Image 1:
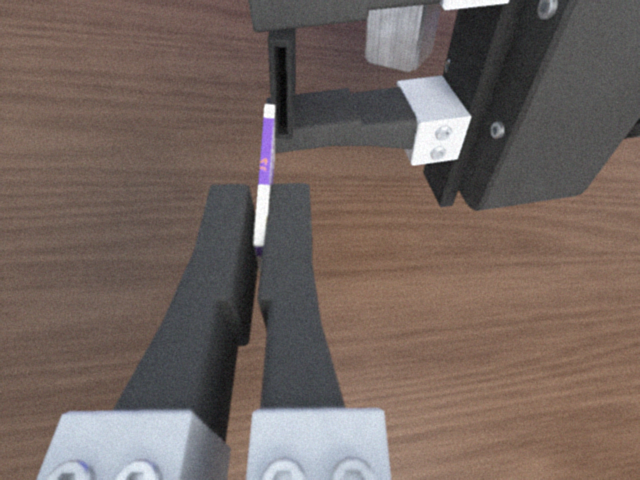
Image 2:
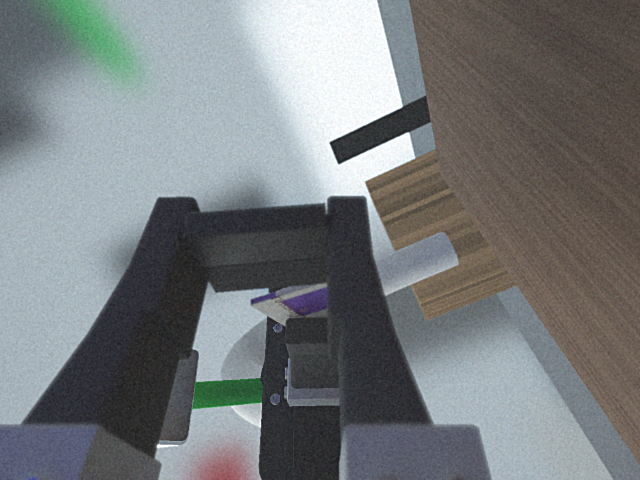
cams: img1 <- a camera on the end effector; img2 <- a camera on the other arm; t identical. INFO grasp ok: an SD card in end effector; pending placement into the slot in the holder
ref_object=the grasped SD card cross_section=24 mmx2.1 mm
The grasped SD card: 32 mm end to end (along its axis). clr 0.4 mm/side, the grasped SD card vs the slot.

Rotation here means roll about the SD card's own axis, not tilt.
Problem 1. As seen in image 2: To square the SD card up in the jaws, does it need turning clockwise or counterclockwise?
clockwise

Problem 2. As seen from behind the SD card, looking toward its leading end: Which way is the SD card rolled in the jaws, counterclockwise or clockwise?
clockwise

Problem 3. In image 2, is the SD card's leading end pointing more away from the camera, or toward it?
toward
